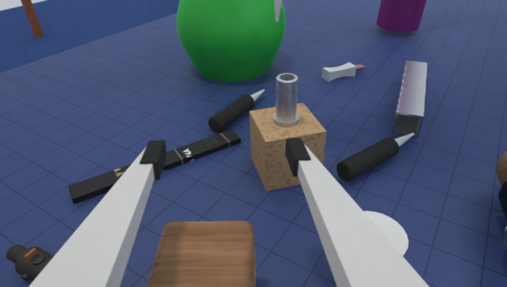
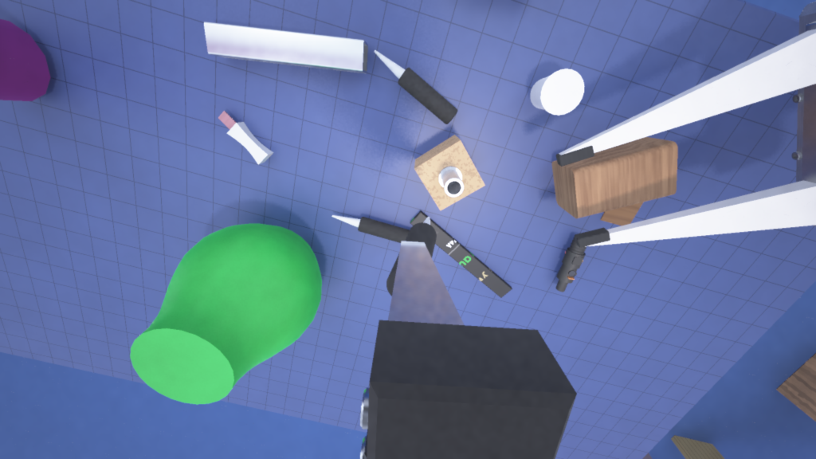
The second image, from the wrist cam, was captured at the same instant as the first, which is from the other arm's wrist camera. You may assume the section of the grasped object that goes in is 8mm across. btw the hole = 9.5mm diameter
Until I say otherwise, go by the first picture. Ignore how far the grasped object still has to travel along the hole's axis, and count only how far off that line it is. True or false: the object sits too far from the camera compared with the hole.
True

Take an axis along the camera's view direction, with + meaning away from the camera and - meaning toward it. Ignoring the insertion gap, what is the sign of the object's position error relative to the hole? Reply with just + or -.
+

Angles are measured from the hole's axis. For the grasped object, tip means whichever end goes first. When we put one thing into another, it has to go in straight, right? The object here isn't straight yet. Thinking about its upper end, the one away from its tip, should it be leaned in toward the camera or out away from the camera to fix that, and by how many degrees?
In toward the camera, 7 degrees.

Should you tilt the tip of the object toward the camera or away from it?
away
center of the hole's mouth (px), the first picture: (287, 77)
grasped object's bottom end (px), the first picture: (276, 21)
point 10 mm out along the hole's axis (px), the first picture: (287, 61)
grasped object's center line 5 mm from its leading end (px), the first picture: (277, 12)
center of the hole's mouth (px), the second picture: (454, 187)
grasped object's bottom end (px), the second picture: (428, 217)
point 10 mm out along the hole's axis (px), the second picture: (455, 192)
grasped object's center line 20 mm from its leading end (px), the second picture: (424, 230)
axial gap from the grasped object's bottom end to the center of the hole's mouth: 27.4 mm
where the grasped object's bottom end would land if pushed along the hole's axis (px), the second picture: (427, 203)
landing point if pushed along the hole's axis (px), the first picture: (276, 64)
